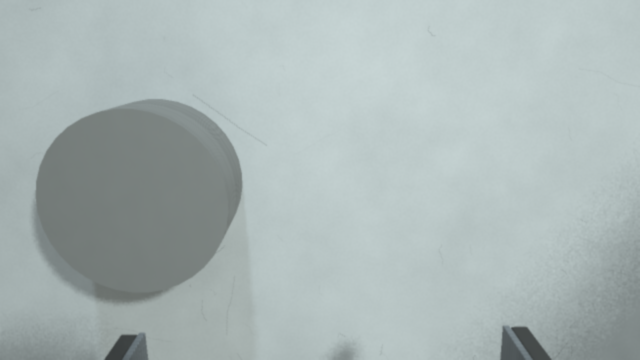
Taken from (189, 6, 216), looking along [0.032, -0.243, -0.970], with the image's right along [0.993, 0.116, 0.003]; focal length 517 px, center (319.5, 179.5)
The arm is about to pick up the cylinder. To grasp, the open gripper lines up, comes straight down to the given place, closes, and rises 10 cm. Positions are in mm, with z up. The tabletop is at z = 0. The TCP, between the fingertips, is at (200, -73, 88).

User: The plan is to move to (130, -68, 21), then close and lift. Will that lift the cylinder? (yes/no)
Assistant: yes

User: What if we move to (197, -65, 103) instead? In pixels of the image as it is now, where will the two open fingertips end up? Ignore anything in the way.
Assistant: (120, 353) and (520, 345)
